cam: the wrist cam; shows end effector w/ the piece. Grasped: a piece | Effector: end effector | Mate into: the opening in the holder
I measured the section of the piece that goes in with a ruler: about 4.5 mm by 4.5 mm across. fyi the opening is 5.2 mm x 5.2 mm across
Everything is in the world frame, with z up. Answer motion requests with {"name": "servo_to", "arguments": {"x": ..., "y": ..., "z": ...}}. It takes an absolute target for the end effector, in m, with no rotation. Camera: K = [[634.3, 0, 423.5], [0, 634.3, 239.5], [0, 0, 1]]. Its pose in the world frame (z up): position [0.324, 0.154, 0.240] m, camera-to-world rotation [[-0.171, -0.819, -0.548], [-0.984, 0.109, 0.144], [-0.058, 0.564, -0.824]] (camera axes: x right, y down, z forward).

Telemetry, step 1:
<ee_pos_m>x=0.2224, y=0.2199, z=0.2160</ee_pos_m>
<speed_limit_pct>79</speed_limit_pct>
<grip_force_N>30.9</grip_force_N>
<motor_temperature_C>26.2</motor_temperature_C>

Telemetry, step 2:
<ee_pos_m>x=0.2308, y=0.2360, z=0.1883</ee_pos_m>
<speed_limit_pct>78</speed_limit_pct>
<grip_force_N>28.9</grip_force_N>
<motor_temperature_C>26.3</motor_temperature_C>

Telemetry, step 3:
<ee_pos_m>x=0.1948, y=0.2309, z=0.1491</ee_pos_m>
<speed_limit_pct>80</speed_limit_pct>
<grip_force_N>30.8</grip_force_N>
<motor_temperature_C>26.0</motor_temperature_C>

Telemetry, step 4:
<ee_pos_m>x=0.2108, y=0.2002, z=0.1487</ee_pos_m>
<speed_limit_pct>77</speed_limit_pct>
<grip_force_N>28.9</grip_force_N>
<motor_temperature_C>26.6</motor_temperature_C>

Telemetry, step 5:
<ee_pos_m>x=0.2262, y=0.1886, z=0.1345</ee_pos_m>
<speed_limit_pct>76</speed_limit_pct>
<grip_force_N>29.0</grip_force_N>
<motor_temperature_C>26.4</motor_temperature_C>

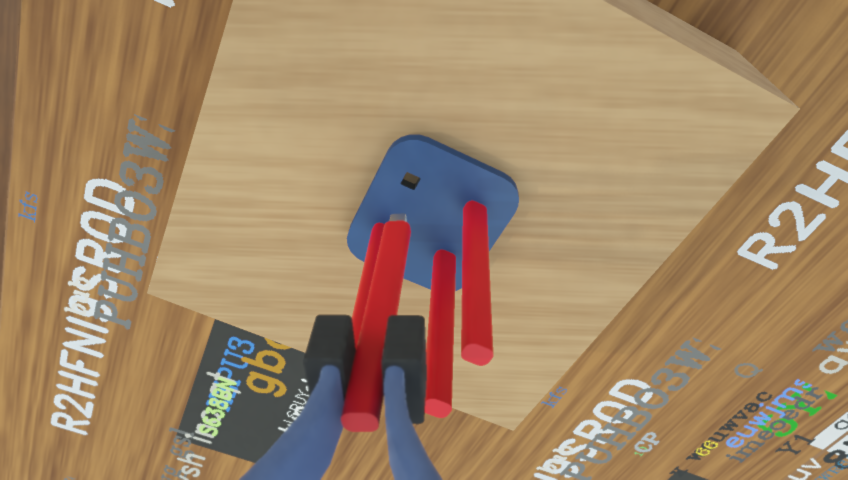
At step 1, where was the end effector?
x=0.2224, y=0.2199, z=0.2160
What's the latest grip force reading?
29.0 N
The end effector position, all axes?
x=0.2262, y=0.1886, z=0.1345
